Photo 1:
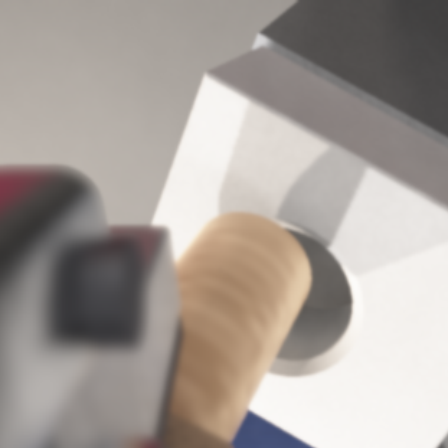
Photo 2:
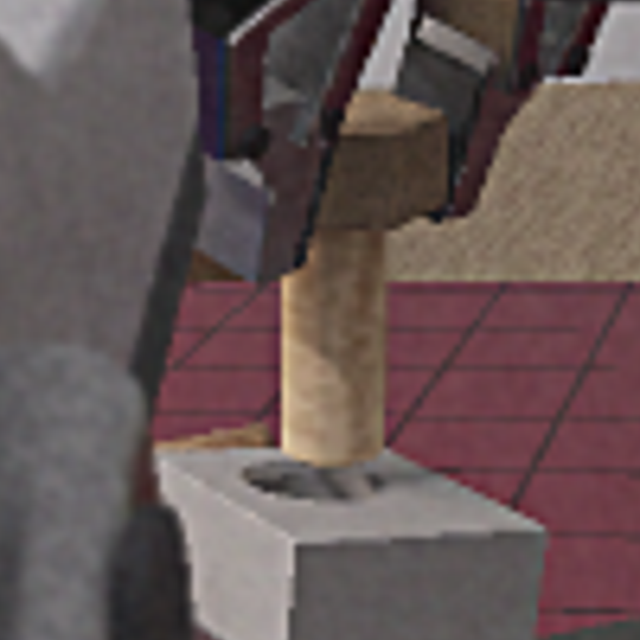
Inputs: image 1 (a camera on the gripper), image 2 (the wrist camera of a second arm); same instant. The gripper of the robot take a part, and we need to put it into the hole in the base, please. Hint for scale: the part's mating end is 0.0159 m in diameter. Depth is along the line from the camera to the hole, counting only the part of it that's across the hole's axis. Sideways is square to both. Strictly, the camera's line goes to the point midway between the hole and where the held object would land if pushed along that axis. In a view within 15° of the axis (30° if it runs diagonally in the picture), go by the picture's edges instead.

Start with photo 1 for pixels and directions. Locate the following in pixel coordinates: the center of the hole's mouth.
(277, 301)
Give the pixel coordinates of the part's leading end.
(253, 264)
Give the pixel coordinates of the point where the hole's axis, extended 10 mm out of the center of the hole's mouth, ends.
(251, 336)
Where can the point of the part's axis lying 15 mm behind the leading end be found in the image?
(208, 334)
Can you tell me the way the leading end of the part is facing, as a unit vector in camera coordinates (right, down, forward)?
[0.31, -0.61, 0.73]
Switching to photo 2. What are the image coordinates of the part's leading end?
(333, 450)
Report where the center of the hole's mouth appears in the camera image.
(315, 481)
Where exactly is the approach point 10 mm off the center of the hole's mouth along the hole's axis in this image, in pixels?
(322, 416)
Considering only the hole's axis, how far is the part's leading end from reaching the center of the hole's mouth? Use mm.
4 mm
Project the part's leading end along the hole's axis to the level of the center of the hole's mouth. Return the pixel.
(331, 472)
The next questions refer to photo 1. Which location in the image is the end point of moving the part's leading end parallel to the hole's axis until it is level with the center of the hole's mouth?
(262, 253)
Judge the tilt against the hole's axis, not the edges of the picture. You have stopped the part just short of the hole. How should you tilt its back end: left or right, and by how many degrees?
Left, 6°
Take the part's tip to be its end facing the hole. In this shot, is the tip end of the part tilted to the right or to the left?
It's tilted to the left.
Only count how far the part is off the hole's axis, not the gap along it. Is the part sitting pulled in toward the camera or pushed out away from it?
Pulled in toward the camera, 4 mm.
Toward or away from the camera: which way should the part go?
Away from the camera
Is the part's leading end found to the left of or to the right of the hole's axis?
Left
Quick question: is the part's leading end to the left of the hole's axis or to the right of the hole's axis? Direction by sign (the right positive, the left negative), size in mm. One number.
-6
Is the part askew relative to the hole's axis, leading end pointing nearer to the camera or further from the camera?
Nearer
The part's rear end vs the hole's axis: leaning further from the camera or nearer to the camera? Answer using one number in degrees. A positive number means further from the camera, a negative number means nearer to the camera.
7
